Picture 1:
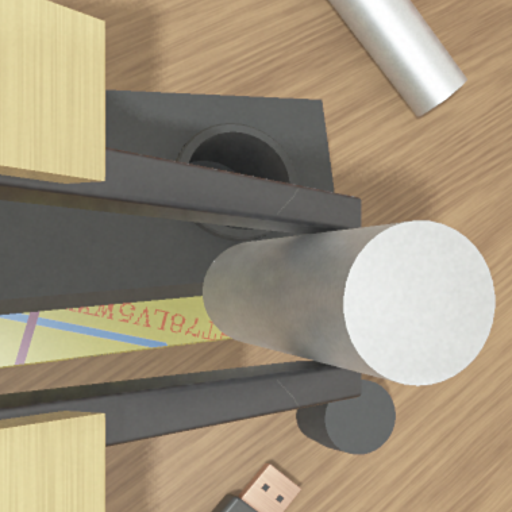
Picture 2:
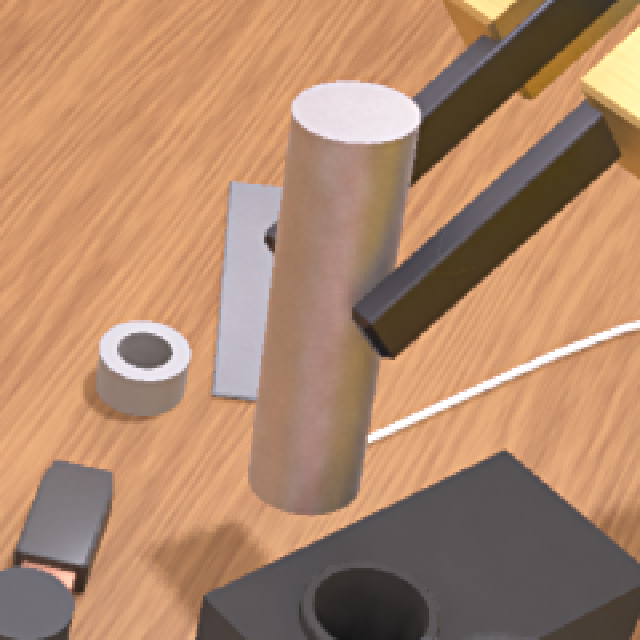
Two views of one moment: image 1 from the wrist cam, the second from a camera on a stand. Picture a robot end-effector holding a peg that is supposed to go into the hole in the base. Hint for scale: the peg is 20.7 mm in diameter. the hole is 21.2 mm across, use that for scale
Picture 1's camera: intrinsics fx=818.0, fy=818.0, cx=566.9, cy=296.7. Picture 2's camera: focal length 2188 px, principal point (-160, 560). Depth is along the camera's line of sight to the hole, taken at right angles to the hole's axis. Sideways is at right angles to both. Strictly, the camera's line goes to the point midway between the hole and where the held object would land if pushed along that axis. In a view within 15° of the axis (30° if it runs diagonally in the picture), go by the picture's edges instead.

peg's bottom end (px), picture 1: (257, 292)
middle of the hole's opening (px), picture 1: (240, 180)
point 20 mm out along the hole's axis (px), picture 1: (268, 159)
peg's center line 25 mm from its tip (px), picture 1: (295, 295)
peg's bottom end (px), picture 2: (303, 480)
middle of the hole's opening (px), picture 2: (371, 609)
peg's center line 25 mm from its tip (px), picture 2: (319, 370)
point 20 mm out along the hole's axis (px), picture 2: (391, 533)
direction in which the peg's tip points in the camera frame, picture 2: [0.03, 0.76, 0.65]
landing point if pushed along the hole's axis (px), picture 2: (294, 520)
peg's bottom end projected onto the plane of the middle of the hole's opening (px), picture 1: (242, 297)
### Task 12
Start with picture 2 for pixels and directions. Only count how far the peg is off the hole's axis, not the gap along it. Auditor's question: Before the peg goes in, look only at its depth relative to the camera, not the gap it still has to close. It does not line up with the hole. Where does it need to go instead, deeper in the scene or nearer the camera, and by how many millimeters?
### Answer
Nearer the camera, 18 mm
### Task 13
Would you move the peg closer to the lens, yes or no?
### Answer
Yes
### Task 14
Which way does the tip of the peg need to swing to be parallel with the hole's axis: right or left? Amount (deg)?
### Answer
3.6 degrees left
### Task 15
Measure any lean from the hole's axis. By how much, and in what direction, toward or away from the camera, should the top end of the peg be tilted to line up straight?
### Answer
5.7° toward the camera
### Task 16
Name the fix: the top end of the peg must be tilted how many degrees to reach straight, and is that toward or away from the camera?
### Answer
5.7 degrees toward the camera
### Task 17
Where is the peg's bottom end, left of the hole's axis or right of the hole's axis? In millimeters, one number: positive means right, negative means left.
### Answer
-17
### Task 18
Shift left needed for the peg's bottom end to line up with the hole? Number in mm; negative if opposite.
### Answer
-17
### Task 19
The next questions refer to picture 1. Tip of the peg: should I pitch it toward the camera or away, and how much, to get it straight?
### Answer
Toward, 4.5°
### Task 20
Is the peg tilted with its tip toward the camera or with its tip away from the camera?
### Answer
It's tilted 4.5° with its tip away from the camera.
